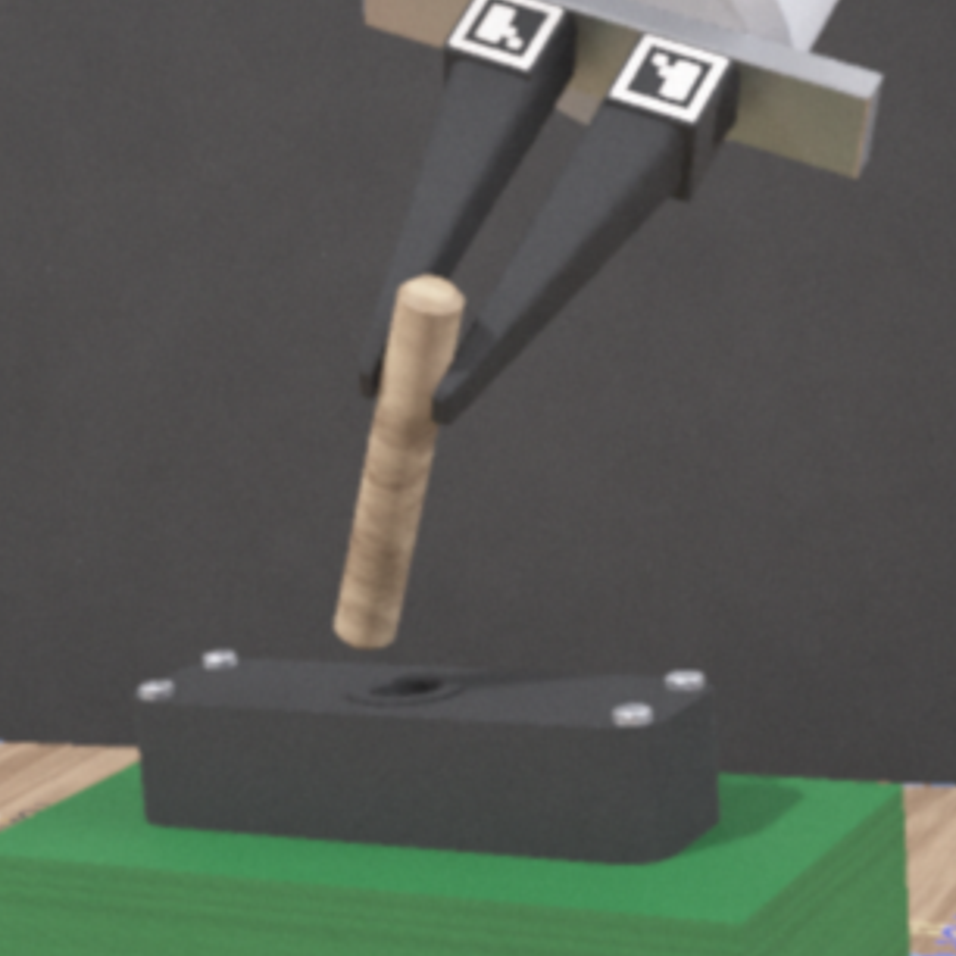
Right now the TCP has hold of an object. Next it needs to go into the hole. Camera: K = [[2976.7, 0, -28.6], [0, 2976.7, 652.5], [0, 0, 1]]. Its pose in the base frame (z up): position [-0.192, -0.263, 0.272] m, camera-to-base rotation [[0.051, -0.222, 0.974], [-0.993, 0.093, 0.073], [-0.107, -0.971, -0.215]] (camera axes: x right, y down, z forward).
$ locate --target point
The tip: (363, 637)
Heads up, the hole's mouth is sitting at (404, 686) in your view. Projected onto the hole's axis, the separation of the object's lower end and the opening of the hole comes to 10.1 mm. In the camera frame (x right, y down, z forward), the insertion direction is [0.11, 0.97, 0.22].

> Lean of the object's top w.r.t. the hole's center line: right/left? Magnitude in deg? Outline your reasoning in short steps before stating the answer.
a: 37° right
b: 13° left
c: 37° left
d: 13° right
Tip at (363, 637)
50 mm back along its center line: (410, 402)
If it were straight, that would be at (341, 362)
The difference has a component of 65.0 px right
At about 5.81 px/mm, that's 65.0 / 5.81 = 11.2 mm
Its top leans asin(11.2 / 50) = 13° that way, so its tip points left
Answer: d
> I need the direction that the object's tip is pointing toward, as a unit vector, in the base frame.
[0.40, 0.20, -0.89]
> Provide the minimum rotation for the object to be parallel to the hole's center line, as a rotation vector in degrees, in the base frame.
[-12, 24, 0]
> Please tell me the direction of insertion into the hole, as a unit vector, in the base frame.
[0.00, 0.00, -1.00]
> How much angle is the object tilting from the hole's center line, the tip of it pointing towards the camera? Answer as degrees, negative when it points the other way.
-23
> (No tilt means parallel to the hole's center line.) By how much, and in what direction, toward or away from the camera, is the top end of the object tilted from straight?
23° toward the camera
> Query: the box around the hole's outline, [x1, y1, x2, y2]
[368, 677, 440, 695]
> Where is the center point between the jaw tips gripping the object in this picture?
(401, 398)
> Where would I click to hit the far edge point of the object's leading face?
(364, 625)
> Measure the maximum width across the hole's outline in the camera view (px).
72
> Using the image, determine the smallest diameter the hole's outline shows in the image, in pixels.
17
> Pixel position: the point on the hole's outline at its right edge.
(440, 683)
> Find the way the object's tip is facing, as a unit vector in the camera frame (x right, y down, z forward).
[-0.08, 0.80, 0.60]
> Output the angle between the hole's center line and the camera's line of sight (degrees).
76
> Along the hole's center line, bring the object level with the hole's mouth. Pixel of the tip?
(367, 691)
